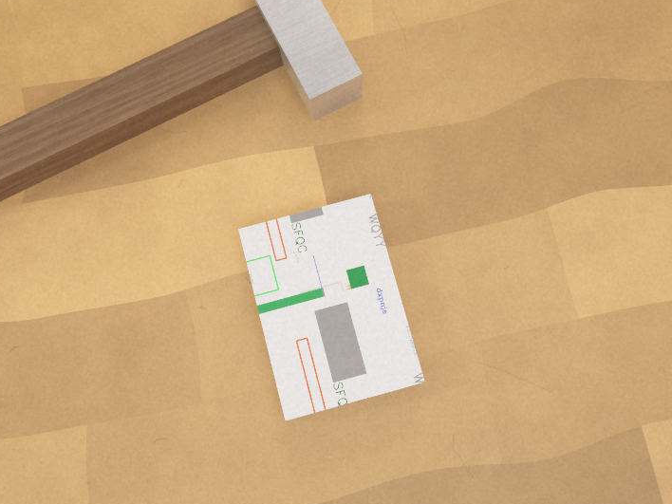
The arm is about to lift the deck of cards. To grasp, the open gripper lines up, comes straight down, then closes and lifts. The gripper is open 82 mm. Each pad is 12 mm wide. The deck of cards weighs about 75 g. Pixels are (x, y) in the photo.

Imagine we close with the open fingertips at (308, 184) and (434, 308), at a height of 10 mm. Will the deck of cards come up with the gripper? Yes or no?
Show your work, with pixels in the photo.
Way in: clear.
The fingers overlap it by 7 mm from their tips.
They meet a corner or a slope.
That's too steep for friction to hold.
Answer: No
